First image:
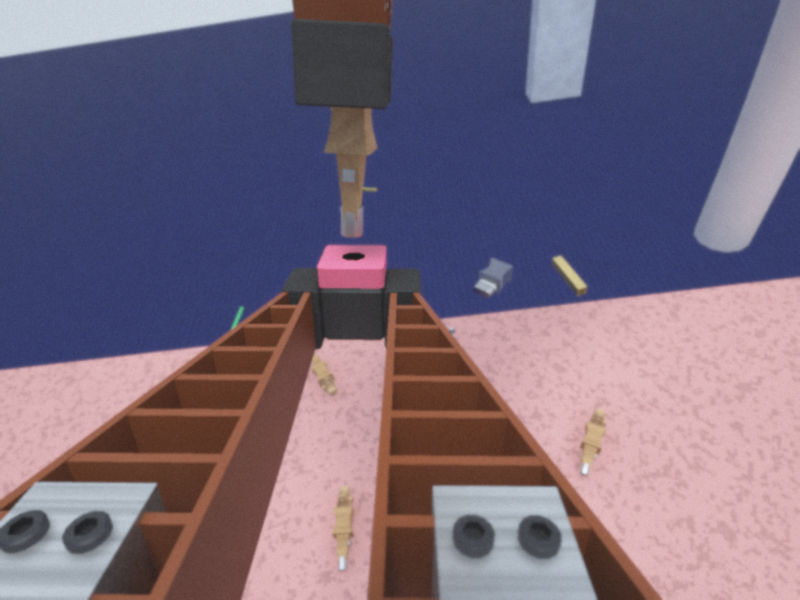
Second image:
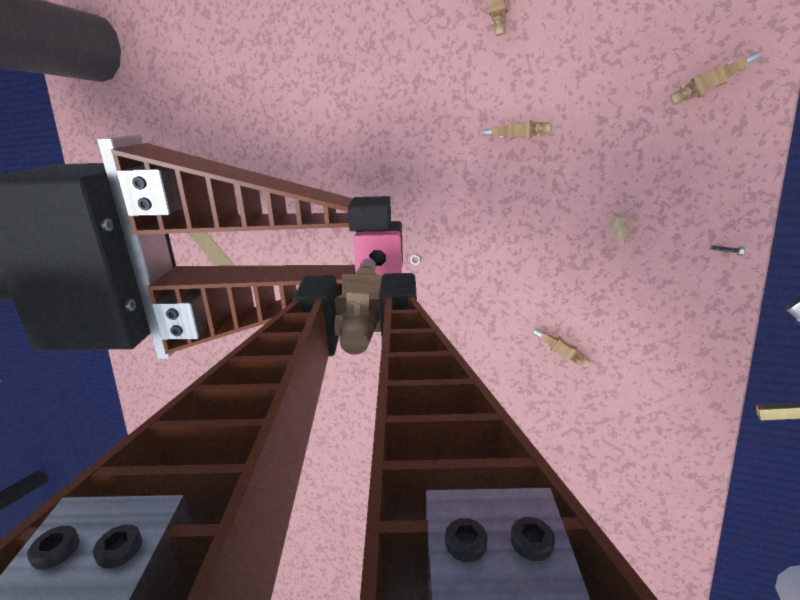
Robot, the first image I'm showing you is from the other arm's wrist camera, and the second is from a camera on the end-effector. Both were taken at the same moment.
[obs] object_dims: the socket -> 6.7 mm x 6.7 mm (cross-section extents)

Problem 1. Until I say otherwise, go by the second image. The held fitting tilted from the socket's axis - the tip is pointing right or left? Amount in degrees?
Left, 2°

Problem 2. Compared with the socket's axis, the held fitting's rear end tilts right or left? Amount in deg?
Right, 2°

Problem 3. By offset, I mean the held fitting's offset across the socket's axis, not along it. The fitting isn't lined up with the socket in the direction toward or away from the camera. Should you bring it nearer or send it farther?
Nearer

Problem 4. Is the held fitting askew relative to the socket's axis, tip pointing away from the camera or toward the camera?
Toward

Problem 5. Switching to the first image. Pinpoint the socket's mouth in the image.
(353, 256)

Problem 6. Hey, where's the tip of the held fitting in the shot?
(352, 234)

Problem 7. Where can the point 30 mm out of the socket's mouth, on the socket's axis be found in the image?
(348, 150)

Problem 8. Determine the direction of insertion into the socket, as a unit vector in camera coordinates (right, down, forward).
[0.00, 0.89, 0.45]

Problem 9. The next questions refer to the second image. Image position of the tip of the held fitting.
(368, 265)

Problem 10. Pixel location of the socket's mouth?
(377, 257)

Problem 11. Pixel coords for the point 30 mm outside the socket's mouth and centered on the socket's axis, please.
(370, 285)

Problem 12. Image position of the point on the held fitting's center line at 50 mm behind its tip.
(356, 329)

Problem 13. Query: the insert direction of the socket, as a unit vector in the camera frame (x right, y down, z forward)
[0.03, -0.40, 0.92]

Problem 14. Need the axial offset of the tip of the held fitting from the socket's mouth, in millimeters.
7.8 mm

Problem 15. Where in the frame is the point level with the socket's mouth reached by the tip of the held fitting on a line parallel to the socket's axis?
(369, 258)

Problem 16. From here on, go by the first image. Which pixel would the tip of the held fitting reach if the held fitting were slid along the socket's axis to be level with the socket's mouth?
(353, 260)
